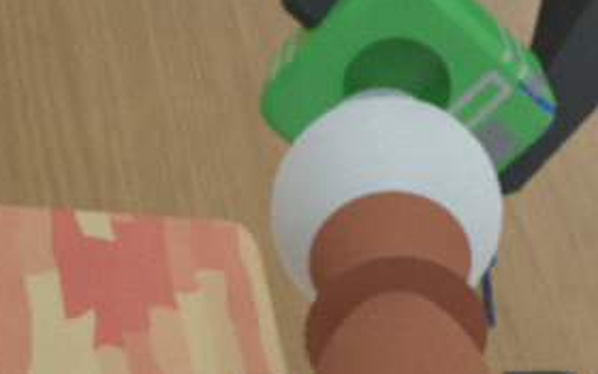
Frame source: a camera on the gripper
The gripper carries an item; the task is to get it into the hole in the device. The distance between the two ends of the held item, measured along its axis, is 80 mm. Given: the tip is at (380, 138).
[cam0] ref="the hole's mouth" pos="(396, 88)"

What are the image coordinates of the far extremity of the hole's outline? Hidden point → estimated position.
(398, 138)
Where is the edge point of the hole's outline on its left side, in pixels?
(342, 90)
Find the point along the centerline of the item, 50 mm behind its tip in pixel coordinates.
(398, 363)
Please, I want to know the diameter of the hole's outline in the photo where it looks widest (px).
109 px
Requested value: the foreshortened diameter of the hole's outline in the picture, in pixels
100 px
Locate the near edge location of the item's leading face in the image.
(378, 89)
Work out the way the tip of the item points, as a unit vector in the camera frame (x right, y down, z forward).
[-0.05, -0.35, 0.94]
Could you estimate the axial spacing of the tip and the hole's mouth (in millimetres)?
10.0 mm
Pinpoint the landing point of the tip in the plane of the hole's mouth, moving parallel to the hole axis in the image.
(380, 110)
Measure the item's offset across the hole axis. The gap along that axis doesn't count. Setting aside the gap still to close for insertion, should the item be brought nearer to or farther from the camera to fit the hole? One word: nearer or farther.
nearer
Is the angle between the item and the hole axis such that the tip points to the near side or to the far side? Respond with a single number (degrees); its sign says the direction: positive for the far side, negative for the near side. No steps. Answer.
0
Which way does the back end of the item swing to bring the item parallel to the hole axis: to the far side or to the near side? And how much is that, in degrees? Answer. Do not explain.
0 deg
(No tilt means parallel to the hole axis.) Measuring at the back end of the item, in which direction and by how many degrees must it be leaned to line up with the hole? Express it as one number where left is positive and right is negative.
+2°
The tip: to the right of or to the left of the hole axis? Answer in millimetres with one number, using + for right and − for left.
-2.7
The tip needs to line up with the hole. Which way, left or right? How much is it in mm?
Right, 2.7 mm
